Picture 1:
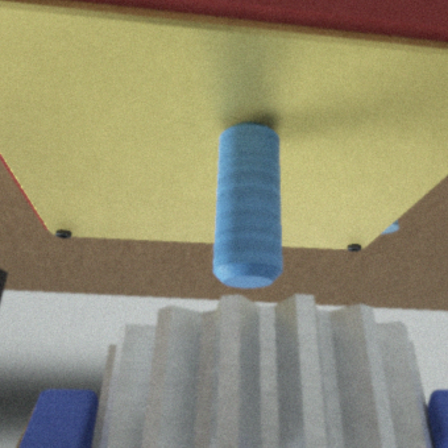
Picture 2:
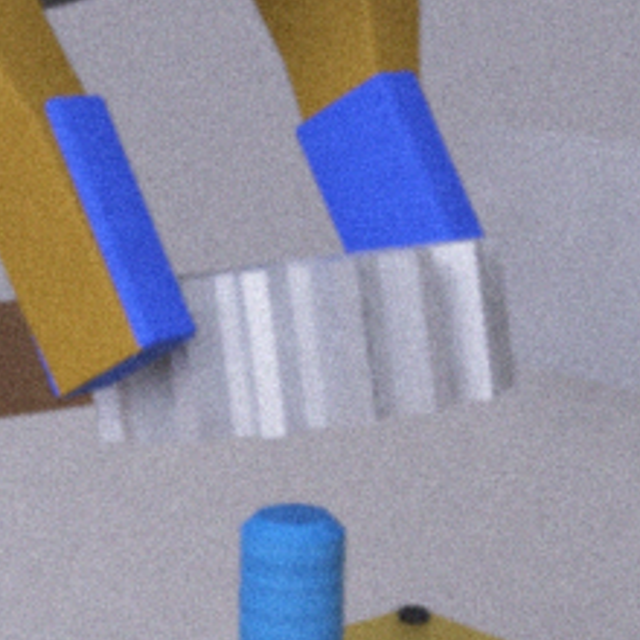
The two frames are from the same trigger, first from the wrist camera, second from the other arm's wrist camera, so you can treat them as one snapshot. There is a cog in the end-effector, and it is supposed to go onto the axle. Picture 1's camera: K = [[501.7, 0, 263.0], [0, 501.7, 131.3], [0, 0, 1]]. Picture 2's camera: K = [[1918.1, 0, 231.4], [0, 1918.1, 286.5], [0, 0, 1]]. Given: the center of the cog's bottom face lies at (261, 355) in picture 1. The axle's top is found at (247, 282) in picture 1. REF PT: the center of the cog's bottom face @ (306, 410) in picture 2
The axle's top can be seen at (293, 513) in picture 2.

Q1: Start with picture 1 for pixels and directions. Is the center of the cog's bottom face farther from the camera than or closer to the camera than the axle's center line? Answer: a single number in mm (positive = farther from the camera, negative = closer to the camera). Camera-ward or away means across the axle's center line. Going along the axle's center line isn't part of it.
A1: -0.3
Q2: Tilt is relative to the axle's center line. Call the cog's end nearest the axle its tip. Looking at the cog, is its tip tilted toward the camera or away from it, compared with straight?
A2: away
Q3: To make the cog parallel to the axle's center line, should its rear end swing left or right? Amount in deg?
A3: 1 deg left
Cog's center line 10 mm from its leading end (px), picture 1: (263, 417)
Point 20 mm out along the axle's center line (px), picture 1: (246, 397)
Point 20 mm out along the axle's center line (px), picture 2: (295, 362)
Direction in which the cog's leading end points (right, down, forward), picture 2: [0.13, 0.99, 0.03]
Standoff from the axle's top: 13.2 mm
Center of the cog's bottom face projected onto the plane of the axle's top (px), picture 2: (305, 509)
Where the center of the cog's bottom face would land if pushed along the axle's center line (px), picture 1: (261, 281)
